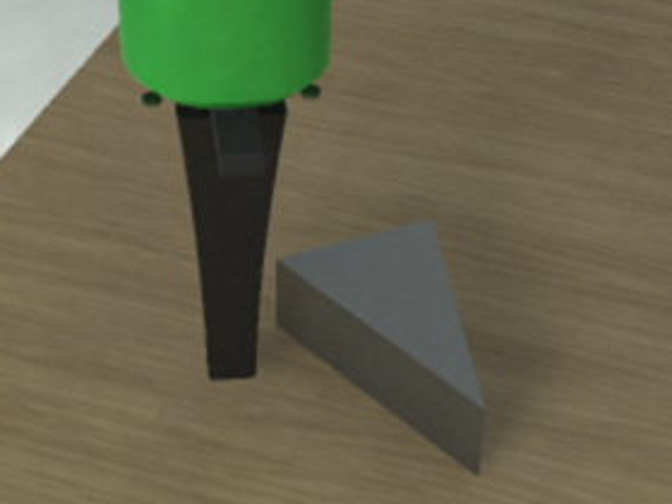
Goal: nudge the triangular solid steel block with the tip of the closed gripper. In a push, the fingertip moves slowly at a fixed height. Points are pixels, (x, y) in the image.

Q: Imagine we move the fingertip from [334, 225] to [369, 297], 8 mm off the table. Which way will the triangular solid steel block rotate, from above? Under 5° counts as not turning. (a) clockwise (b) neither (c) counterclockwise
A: b
